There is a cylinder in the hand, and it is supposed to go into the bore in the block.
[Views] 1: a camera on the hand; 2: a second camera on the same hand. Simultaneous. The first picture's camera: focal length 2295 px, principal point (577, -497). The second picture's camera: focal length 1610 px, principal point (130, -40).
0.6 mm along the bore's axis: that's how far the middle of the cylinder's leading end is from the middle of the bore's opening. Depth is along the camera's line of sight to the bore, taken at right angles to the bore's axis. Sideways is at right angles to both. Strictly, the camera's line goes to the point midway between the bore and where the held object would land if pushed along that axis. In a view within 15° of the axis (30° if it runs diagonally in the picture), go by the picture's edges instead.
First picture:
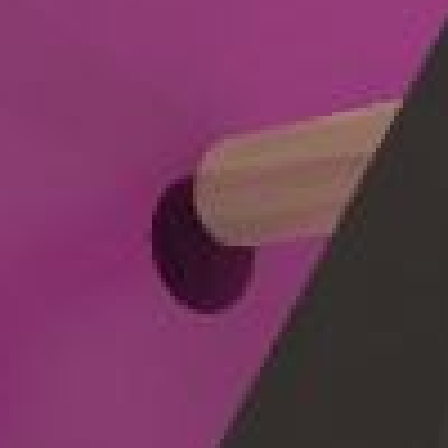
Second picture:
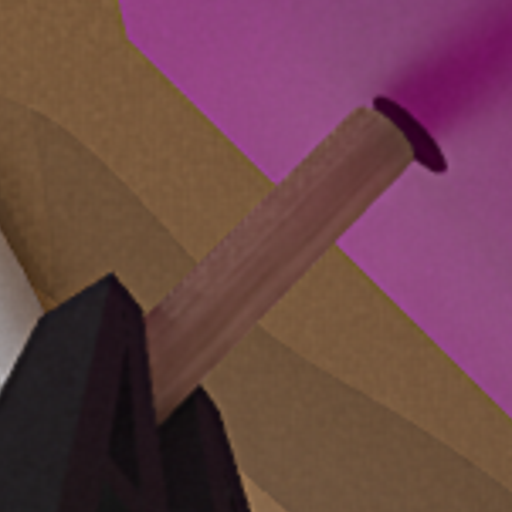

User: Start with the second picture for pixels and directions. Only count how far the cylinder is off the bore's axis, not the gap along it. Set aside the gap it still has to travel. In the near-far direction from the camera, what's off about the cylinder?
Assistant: It's too far from the camera.
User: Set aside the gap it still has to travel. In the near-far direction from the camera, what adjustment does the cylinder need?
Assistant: Move it nearer the camera.
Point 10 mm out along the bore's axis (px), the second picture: (307, 226)
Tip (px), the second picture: (382, 136)
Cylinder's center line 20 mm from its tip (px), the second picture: (195, 325)
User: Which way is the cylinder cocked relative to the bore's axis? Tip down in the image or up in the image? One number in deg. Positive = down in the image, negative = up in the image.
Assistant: -3.2
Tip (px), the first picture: (237, 192)
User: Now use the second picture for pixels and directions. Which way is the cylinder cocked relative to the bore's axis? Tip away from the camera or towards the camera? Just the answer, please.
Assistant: Away
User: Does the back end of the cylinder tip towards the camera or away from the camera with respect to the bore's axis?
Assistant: Towards
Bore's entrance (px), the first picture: (203, 243)
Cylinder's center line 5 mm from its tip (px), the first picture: (294, 180)
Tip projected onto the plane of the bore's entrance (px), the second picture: (388, 131)
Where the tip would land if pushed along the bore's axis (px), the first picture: (230, 194)
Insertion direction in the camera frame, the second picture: [0.75, -0.61, 0.25]
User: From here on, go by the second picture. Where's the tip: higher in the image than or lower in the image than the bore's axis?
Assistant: Higher
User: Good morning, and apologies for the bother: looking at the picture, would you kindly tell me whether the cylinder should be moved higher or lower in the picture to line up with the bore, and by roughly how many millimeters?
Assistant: Lower, by 1 mm
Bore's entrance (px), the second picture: (409, 135)
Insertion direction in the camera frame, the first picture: [-0.75, 0.39, 0.53]
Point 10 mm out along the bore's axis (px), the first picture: (334, 199)
